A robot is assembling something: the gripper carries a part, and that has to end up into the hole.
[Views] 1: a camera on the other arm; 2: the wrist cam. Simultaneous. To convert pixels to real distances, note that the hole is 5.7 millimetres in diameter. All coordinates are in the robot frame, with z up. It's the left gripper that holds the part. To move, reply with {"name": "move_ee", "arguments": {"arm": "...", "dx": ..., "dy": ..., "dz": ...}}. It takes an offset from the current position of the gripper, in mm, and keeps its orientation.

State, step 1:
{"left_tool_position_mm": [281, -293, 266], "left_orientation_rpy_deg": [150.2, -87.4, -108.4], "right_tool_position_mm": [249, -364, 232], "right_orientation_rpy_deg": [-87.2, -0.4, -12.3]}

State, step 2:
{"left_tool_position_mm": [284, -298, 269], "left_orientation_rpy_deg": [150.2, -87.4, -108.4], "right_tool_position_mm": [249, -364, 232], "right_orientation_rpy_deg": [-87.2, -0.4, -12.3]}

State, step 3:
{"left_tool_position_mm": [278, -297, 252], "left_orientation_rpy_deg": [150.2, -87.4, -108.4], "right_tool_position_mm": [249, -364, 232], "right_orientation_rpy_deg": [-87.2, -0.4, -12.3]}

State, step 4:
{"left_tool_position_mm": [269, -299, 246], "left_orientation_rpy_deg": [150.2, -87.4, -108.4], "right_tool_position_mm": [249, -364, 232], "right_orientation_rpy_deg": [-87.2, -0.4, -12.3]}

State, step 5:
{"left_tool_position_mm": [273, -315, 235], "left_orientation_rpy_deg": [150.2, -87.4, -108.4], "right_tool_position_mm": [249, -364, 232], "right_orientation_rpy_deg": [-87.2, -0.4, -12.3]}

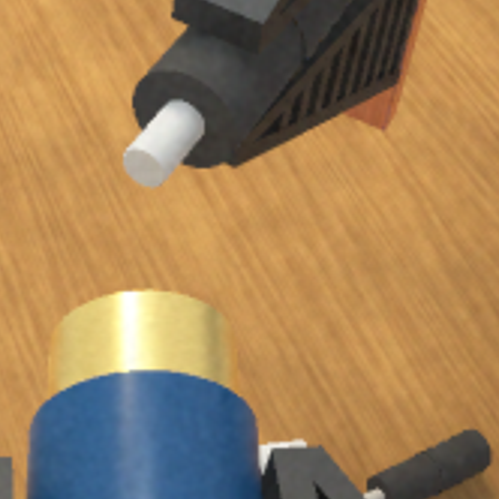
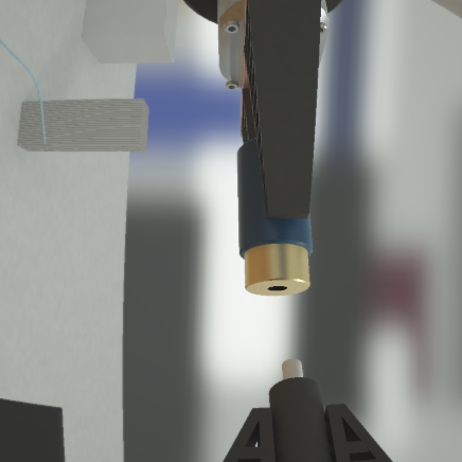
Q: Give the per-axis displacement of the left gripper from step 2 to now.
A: [-11, -17, -34]
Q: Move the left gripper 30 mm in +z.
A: {"name": "move_ee", "arguments": {"arm": "left", "dx": 0, "dy": 0, "dz": 30}}
